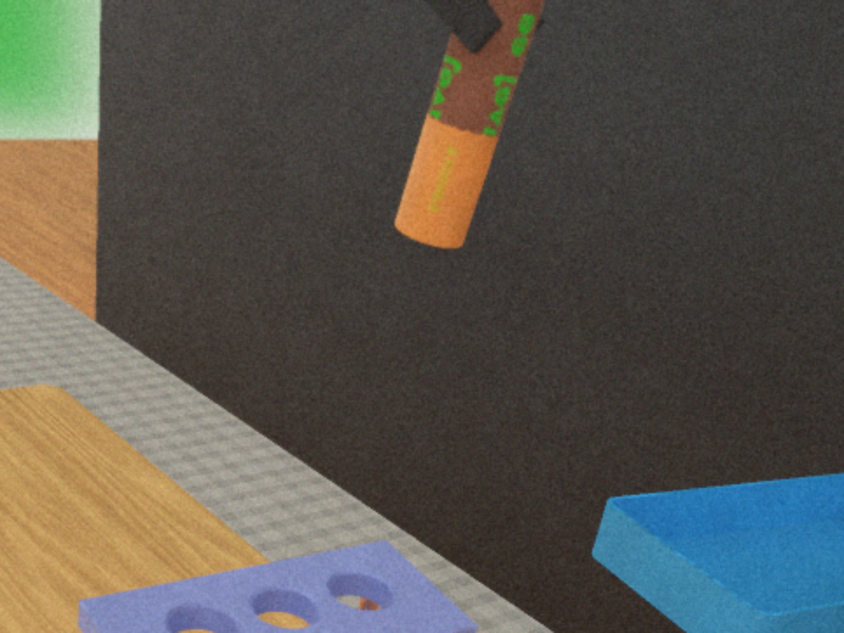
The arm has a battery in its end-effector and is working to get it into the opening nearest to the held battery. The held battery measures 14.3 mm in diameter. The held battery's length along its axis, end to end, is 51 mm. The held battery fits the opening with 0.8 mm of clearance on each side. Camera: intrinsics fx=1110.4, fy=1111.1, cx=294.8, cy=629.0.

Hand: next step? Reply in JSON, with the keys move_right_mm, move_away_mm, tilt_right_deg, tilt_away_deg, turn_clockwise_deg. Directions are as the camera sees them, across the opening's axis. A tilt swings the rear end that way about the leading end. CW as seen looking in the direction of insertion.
{"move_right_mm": 2.8, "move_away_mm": -1.4, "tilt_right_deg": -5, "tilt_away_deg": -1, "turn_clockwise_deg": 0}
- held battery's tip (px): (428, 235)
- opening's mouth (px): (362, 589)
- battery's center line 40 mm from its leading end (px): (497, 17)
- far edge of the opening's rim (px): (365, 572)
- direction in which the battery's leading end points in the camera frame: [-0.25, 0.78, 0.57]
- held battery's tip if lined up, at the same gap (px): (441, 240)
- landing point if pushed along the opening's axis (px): (351, 583)
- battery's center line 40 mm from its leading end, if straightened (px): (477, 12)
